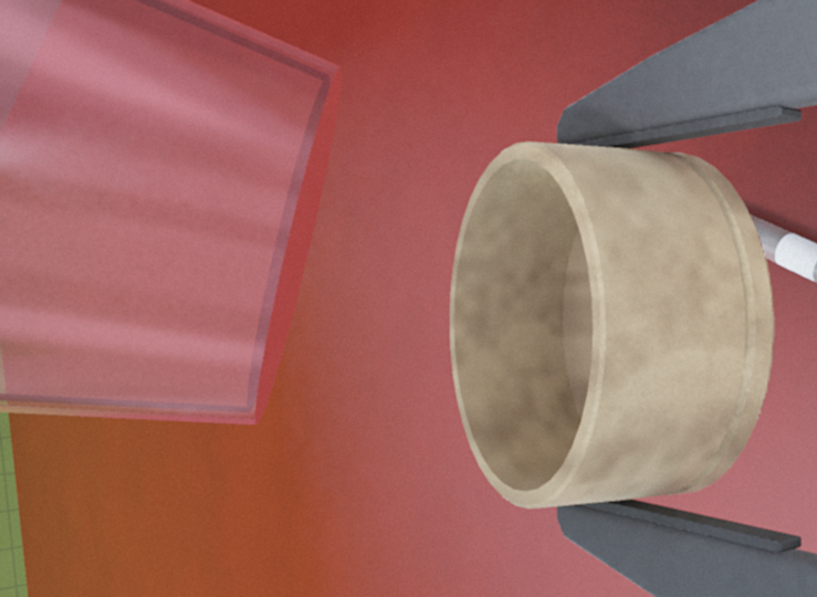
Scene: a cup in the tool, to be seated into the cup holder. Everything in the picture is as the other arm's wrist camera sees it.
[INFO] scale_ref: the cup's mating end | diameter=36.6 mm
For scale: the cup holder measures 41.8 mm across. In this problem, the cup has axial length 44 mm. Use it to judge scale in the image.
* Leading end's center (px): (300, 246)
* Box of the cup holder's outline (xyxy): [454, 159, 592, 491]
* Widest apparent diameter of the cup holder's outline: 332 px
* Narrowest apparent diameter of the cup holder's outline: 138 px
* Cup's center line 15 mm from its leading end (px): (148, 210)
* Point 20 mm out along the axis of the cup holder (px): (359, 326)
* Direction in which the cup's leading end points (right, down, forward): [0.96, 0.23, 0.16]
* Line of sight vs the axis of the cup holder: 65.6 degrees
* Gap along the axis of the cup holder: 30.4 mm
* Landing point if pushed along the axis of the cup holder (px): (568, 252)
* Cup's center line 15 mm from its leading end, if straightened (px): (141, 242)
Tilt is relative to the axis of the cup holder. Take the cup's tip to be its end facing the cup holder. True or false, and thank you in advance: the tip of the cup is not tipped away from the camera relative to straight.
True
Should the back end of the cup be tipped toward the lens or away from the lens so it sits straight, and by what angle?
Toward the lens, 15.8°
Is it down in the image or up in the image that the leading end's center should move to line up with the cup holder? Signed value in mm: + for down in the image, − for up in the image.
8.7
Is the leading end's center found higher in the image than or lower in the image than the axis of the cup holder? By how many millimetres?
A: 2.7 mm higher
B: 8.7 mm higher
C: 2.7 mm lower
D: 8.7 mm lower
B
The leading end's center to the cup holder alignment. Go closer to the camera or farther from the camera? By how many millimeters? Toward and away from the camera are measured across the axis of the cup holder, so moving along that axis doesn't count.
15.0 mm farther
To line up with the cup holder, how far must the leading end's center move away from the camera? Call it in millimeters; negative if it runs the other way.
15.0
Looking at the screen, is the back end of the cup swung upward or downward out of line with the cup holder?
upward
